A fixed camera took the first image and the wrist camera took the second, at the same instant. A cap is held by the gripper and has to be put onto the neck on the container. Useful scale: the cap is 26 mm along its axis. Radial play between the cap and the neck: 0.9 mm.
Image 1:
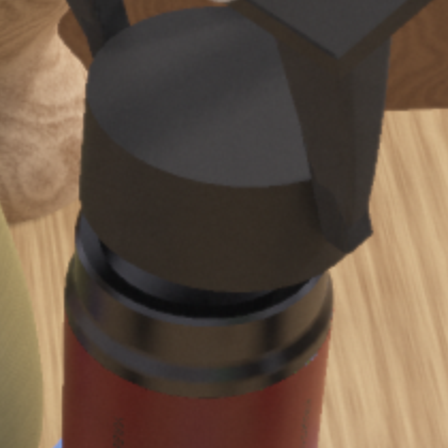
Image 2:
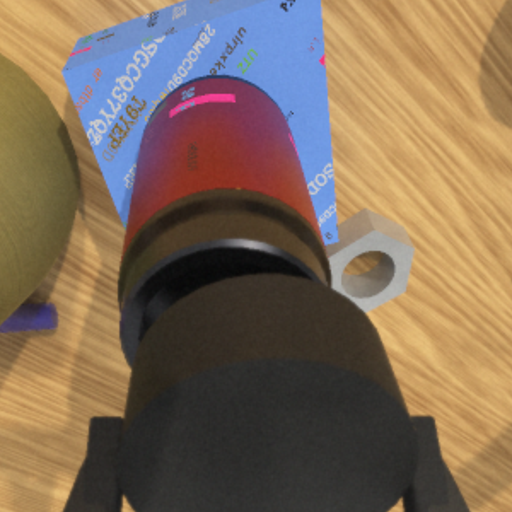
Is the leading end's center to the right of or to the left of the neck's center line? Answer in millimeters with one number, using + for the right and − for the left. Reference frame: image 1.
3.5
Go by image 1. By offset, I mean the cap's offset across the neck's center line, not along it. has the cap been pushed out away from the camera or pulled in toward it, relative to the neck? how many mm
pulled in toward the camera, 5.5 mm
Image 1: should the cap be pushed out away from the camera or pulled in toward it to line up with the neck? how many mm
pushed out away from the camera, 5.5 mm
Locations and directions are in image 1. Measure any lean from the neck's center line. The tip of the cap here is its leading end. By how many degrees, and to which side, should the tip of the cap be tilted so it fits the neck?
2° to the right
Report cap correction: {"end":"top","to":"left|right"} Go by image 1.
{"end":"top","to":"left"}
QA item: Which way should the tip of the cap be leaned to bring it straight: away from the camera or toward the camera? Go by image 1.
The tip should be leaned 3° away from the camera.
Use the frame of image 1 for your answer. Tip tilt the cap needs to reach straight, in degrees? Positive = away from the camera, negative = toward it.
+3°
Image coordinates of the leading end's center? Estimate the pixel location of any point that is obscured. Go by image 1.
(222, 197)
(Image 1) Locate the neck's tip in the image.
(202, 231)
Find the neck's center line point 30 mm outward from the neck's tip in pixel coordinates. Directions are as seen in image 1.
(209, 122)
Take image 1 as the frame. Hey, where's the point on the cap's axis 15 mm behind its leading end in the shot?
(228, 138)
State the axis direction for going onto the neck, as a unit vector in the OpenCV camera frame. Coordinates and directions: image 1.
[0.05, 0.74, 0.67]
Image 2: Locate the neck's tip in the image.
(226, 343)
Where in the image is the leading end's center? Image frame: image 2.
(256, 390)
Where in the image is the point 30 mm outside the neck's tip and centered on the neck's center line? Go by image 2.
(232, 435)
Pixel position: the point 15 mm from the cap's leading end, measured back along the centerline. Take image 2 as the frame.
(261, 437)
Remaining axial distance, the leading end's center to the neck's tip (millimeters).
15.1 mm
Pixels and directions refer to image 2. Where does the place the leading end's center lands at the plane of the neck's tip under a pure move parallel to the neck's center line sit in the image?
(252, 348)
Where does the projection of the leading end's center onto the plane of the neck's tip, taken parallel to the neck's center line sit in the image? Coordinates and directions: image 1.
(218, 251)
